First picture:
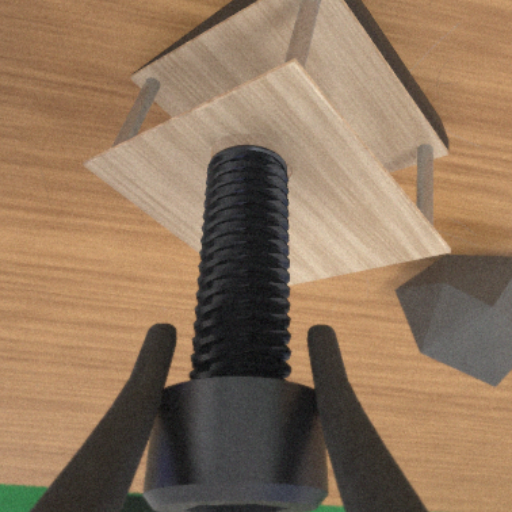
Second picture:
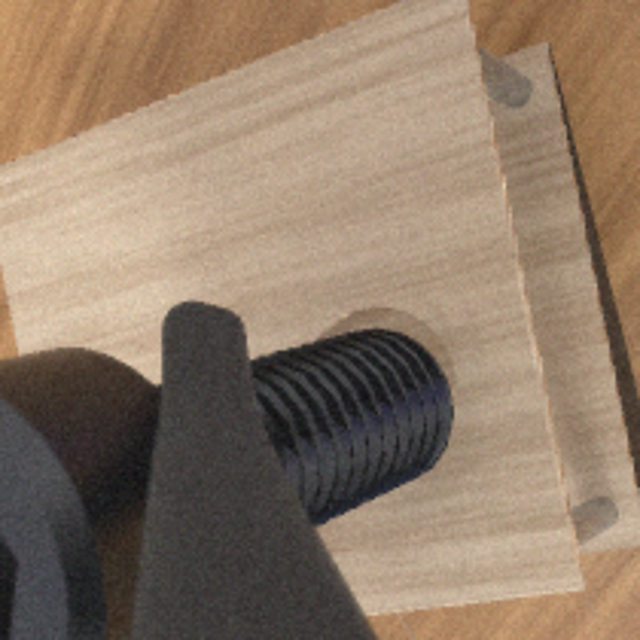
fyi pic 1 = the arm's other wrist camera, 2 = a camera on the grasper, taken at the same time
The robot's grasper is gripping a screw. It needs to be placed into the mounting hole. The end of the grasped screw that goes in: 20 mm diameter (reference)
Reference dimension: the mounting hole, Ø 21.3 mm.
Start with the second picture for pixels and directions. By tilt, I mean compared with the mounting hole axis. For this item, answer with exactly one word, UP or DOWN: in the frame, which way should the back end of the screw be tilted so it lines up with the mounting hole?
UP

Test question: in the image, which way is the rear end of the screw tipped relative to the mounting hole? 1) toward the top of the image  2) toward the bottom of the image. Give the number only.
2

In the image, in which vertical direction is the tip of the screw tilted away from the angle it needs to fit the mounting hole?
Up

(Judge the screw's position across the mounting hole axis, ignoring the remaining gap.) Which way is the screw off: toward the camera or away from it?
Toward the camera, 2.7 mm.

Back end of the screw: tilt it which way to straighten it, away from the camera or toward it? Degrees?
Toward the camera, 8°

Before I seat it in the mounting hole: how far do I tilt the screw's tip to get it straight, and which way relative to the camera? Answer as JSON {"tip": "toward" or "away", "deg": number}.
{"tip": "away", "deg": 8}

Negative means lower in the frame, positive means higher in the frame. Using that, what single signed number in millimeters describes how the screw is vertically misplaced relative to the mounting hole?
-1.9 mm

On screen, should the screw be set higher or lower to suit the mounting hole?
higher
